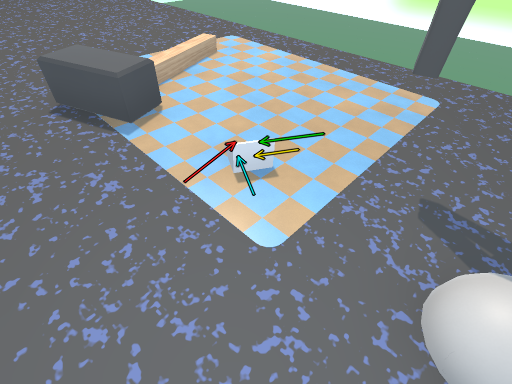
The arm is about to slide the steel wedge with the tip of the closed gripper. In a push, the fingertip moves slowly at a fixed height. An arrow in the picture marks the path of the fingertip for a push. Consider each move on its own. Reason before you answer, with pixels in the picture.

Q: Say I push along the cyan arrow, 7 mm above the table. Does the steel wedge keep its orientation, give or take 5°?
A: Center of mass: [249, 151]
Path: [253, 194] to [238, 156]
Looking along the push, its line passes 10 mm left of the center of mass.
Pushing on the left turns it clockwise.
Answer: No.

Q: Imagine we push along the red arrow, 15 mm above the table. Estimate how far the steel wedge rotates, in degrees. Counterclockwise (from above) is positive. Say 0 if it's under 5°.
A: Center of mass: [249, 151]
Path: [184, 181] to [235, 142]
Looking along the push, its line passes 11 mm left of the center of mass.
Pushing on the left turns it clockwise.
Answer: -28
